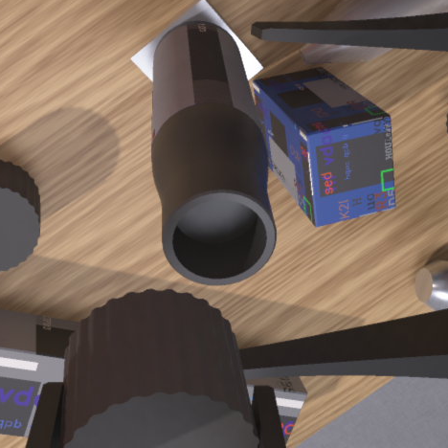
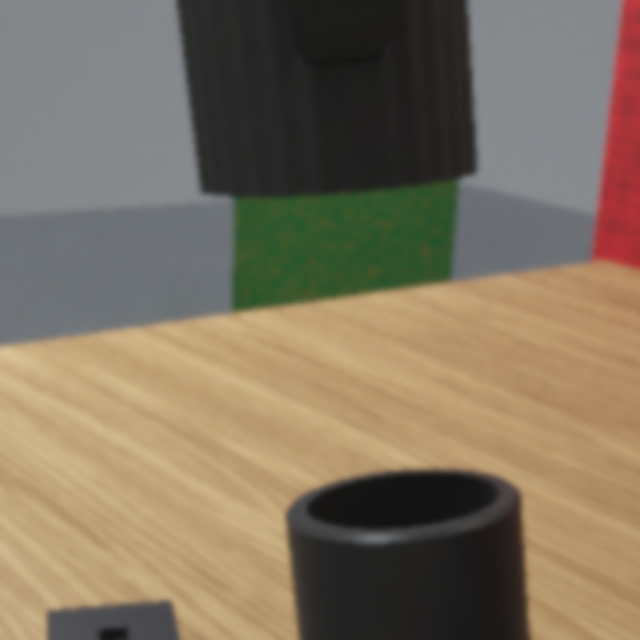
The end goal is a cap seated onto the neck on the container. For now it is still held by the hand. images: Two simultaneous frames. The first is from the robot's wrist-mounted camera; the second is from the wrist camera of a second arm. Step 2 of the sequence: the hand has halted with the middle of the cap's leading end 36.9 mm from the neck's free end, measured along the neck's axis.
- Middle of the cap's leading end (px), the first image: (152, 357)
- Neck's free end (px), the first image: (219, 240)
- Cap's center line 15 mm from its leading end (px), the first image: (157, 414)
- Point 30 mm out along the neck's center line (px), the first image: (230, 321)
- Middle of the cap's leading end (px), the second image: (340, 180)
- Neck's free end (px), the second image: (403, 498)
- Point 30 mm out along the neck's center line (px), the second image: (381, 243)
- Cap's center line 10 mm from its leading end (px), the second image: (332, 96)
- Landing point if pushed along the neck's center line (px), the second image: (366, 467)
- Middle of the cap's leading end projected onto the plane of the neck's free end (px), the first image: (153, 251)
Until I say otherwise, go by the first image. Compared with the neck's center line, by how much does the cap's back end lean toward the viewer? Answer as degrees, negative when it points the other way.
0
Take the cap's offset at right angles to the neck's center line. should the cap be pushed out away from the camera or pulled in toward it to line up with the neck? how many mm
pulled in toward the camera, 1.7 mm
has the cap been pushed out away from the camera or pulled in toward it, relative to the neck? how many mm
pushed out away from the camera, 1.7 mm
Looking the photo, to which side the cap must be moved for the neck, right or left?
Right
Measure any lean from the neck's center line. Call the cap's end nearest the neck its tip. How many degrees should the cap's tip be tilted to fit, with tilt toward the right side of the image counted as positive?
4°
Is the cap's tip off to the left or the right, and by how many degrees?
The left, 4°
